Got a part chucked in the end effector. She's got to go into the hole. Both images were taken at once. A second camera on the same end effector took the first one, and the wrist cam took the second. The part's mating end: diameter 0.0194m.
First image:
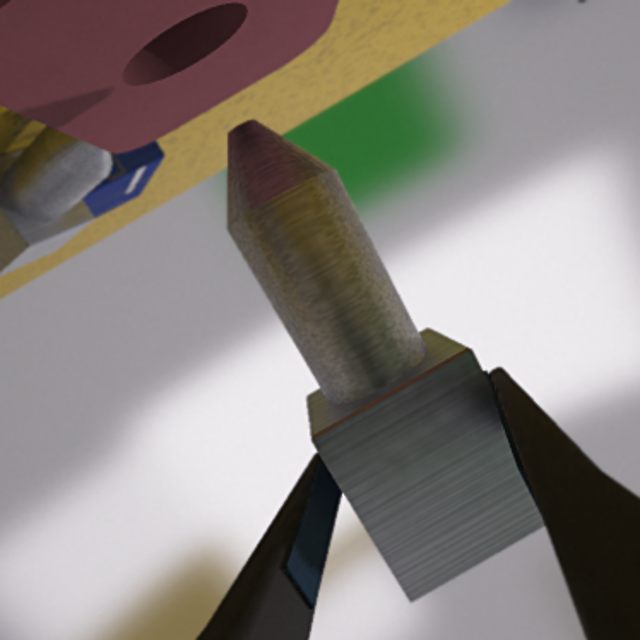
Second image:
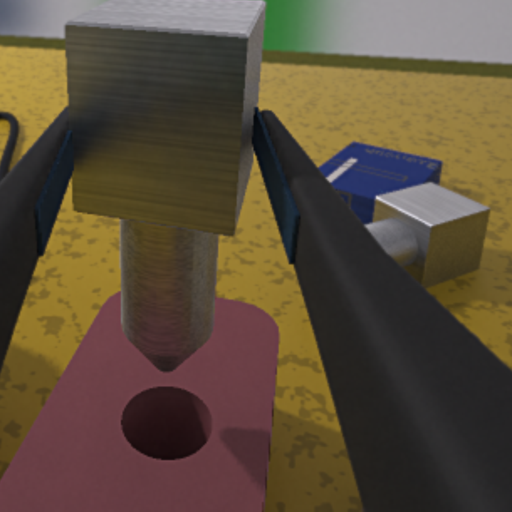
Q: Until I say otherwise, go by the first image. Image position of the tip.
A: (241, 127)
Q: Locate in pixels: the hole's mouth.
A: (185, 46)
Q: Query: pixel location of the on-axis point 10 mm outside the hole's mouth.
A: (227, 117)
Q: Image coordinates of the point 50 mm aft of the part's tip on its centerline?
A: (394, 405)
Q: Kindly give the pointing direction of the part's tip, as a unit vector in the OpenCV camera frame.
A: [-0.46, -0.83, -0.30]
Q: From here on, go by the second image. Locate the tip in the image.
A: (166, 363)
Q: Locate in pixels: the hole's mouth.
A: (166, 420)
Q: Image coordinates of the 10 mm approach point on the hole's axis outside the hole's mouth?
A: (167, 382)
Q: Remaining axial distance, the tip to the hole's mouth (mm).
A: 11.4 mm
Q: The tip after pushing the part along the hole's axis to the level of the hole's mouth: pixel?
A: (165, 405)
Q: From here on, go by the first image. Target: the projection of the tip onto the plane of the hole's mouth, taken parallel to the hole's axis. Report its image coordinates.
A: (196, 49)
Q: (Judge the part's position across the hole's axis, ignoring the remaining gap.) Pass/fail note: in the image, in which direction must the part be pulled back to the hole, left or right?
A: Left
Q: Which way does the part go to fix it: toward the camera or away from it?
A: Toward the camera, 3.9 mm.
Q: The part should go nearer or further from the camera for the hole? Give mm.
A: Nearer, 3.9 mm.
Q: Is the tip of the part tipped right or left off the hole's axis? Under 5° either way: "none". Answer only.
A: none
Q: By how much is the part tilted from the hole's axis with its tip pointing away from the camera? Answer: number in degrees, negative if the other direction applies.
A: +4
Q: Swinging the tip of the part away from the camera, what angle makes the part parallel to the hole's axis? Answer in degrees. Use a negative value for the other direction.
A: -4
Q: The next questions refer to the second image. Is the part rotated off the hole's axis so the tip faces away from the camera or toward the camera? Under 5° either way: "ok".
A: ok
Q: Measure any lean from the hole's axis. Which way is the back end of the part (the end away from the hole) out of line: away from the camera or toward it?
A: Toward it
